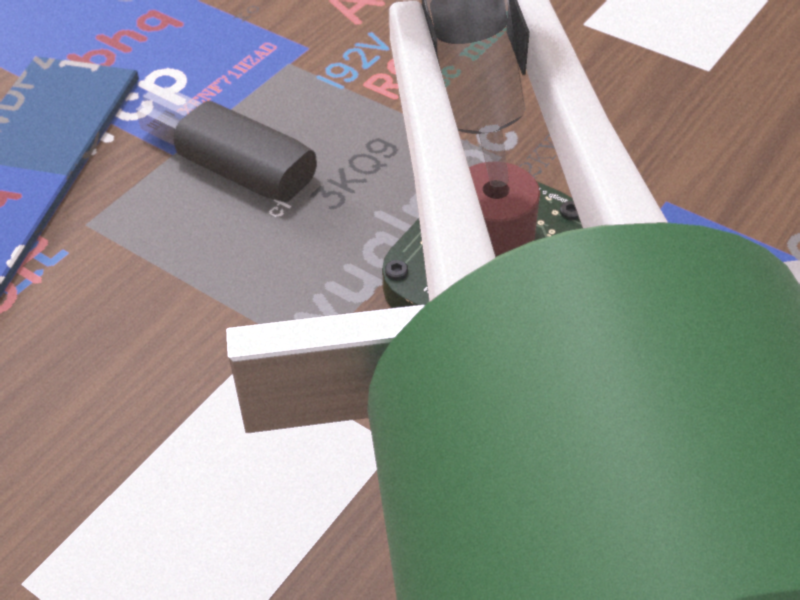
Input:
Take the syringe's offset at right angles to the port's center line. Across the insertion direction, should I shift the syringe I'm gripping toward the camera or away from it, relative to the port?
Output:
I should shift it away from the camera.

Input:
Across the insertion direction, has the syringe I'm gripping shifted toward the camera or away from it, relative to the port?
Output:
It has shifted toward the camera.

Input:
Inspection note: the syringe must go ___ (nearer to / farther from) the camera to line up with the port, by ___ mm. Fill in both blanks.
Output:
Farther from, 2.8 mm

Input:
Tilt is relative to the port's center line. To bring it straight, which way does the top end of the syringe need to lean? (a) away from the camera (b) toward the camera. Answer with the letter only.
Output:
b

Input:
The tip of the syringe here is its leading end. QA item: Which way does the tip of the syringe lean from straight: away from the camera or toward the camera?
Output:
The tip leans 10° toward the camera.

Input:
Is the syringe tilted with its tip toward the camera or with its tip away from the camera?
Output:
It's tilted 10° with its tip toward the camera.

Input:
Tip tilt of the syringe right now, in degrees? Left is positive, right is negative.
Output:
-13°

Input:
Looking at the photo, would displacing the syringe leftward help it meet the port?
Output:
Yes

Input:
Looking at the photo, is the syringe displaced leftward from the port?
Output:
No
